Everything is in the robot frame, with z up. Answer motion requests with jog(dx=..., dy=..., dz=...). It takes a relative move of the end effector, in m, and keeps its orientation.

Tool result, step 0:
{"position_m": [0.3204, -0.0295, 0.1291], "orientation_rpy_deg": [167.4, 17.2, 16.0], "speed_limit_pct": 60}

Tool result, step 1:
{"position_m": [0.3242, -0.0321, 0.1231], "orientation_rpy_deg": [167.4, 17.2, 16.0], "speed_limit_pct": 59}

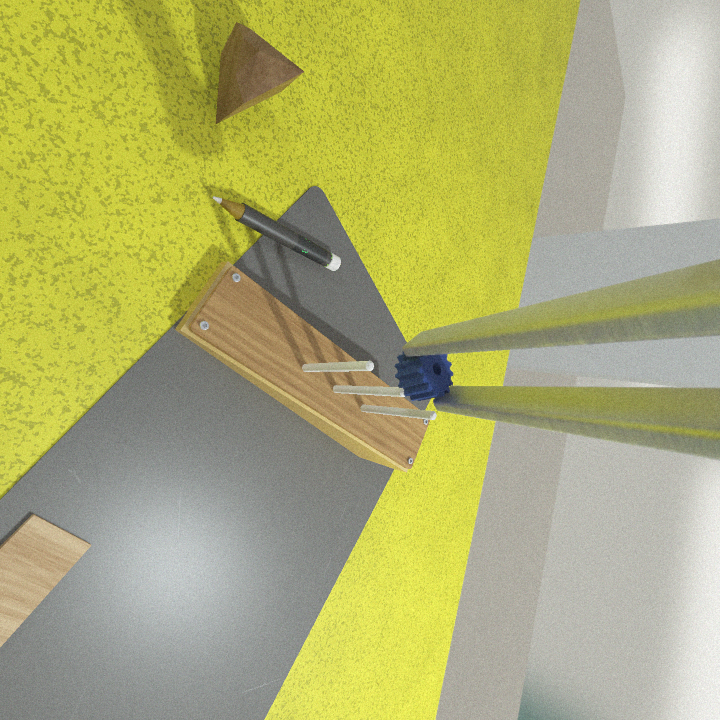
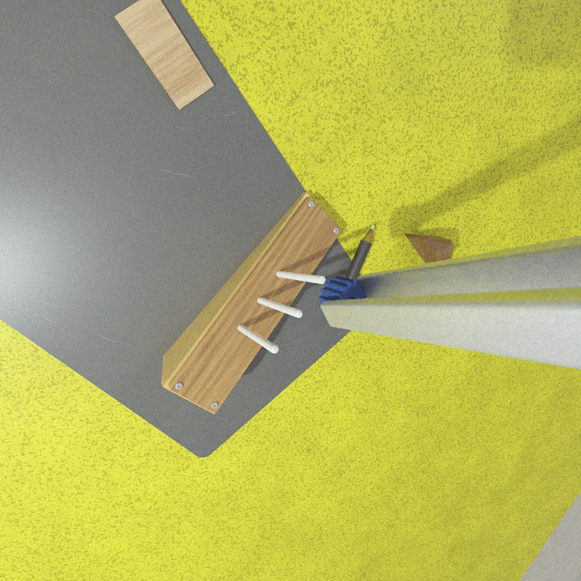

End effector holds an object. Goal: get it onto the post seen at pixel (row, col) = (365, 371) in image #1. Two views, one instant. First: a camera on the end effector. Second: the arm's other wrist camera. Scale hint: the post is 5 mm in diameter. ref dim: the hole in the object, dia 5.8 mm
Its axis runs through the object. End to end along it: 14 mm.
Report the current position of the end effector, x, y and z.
[0.3242, -0.0321, 0.1231]
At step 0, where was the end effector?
[0.3204, -0.0295, 0.1291]
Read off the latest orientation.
[167.4, 17.2, 16.0]
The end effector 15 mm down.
jog(dx=0.0000, dy=0.0000, dz=-0.0150)
